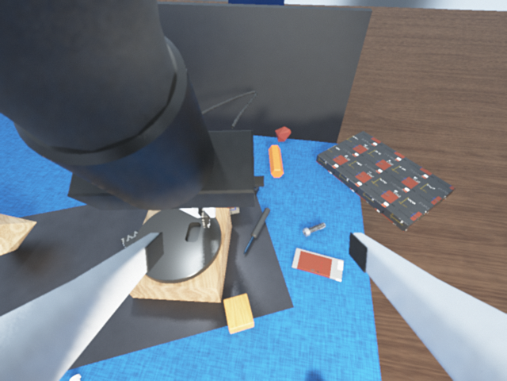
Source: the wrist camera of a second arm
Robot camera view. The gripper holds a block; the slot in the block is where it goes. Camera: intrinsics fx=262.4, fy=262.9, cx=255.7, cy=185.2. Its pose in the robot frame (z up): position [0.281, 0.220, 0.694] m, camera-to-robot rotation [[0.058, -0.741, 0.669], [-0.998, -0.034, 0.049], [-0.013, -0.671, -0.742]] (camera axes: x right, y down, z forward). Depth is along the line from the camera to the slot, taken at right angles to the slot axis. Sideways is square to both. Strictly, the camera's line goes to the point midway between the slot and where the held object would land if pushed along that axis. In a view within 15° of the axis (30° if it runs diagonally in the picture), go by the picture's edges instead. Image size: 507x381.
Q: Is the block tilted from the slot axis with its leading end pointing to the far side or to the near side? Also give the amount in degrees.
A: 3 degrees to the far side

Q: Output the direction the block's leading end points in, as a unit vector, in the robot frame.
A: [0.03, 0.07, -1.00]

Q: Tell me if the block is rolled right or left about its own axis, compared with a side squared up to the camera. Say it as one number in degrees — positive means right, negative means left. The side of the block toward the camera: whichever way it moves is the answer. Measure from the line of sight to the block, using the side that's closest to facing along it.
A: -14

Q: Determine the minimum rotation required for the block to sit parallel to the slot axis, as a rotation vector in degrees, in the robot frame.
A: [-4, 2, 0]

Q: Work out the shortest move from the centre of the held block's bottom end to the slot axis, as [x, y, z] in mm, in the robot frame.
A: [-12.6, 16.3, 0.0]

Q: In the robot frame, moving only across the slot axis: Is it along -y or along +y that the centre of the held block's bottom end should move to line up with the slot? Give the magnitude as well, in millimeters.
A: 16.3 mm +y

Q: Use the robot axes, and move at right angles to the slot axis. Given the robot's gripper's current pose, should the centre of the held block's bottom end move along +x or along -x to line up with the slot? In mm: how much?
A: 12.6 mm -x

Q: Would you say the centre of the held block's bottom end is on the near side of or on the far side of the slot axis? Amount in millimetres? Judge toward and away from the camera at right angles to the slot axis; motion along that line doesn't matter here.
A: 4.4 mm to the far side

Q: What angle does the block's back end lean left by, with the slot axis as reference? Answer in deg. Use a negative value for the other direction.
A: -3
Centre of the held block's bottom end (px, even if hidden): (207, 220)
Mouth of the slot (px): (193, 231)
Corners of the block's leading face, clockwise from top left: (205, 213), (210, 214), (208, 227), (203, 227)
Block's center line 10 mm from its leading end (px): (206, 215)
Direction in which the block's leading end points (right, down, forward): [-0.05, 0.64, 0.76]
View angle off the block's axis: 33 degrees
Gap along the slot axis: 7.8 mm
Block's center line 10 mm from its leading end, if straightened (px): (205, 215)
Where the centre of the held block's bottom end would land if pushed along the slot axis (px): (208, 223)
